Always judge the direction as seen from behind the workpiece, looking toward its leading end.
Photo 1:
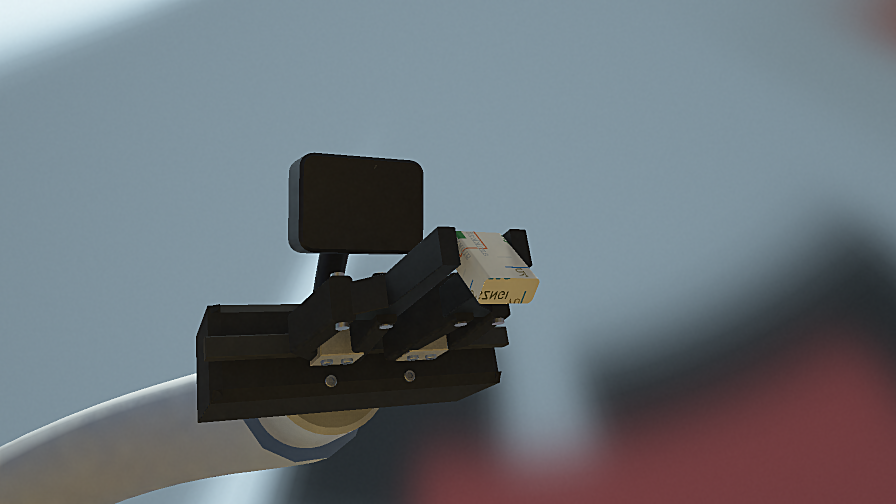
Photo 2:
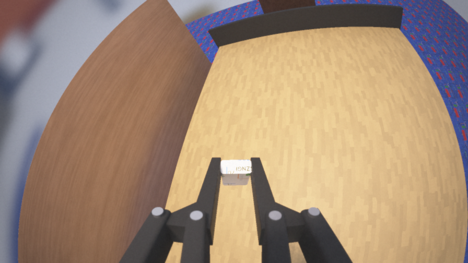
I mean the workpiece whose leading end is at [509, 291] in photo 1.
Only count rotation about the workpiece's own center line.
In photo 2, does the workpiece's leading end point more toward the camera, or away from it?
away
